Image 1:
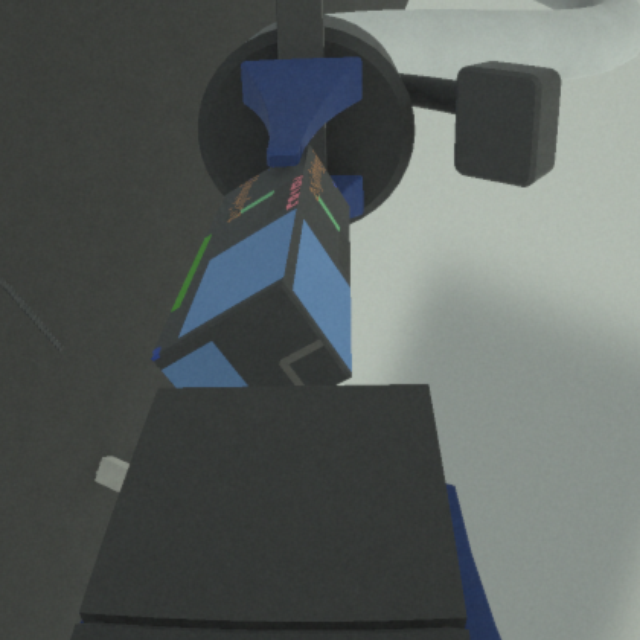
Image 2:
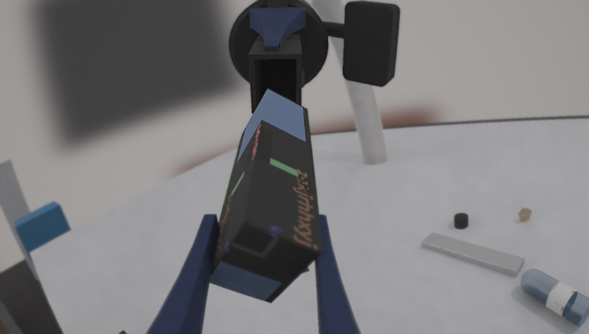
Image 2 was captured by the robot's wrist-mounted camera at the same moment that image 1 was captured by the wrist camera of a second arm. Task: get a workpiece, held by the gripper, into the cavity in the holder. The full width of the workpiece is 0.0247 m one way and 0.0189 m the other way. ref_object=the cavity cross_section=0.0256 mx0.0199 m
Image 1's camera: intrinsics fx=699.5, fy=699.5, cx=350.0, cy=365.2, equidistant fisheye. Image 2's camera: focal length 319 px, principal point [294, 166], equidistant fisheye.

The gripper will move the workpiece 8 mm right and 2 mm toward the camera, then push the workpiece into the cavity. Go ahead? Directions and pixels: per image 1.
Not yet. Roll the workpiece 30.0 degrees counterclockwise, as seen from its tail end. Then make that move, and push it straight in.
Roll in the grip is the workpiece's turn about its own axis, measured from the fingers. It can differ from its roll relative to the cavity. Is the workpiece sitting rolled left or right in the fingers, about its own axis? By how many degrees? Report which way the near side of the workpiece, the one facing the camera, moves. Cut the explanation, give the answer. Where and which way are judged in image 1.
Left, 30.0 degrees
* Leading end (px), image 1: [249, 369]
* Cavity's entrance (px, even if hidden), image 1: [298, 468]
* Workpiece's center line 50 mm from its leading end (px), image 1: [277, 242]
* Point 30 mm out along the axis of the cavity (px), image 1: [308, 343]
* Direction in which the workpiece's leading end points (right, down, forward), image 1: [0.01, 0.54, -0.84]
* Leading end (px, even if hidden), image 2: [273, 121]
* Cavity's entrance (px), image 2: [275, 84]
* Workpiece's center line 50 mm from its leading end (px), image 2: [266, 195]
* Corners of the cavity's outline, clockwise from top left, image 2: [254, 59], [296, 59], [296, 109], [256, 109]
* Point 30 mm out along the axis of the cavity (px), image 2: [272, 109]
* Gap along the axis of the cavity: 23 mm
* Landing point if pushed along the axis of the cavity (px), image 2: [275, 101]
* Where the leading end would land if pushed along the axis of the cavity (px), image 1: [229, 469]
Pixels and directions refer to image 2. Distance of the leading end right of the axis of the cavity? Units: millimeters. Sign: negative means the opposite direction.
+1
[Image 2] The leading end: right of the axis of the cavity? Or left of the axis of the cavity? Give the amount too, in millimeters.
Right, 1 mm
